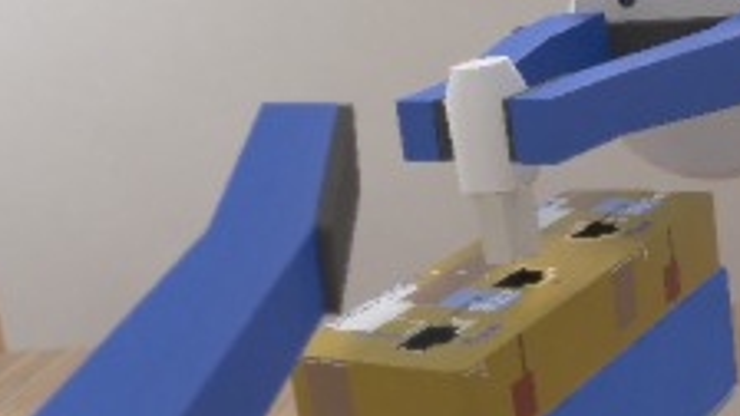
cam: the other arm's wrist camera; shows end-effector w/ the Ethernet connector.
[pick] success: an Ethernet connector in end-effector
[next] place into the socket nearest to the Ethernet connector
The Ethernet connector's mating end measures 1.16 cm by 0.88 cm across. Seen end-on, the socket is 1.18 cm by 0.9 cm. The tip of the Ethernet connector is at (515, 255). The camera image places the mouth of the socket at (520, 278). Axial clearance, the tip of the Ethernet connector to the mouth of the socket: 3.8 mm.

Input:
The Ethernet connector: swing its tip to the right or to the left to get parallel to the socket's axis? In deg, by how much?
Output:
left, 2.7°

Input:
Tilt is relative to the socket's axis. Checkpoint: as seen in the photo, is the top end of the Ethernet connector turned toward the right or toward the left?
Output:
left

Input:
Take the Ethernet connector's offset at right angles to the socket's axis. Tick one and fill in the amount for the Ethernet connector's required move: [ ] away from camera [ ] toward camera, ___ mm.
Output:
Toward camera, 3.7 mm

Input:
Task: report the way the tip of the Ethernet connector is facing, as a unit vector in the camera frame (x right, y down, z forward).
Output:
[0.17, 0.96, 0.22]

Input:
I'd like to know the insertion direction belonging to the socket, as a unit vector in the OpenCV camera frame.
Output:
[0.13, 0.96, 0.24]

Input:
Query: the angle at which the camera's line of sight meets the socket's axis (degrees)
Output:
72.3°

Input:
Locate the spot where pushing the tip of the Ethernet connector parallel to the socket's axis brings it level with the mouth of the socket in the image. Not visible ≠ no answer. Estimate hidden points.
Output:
(517, 273)
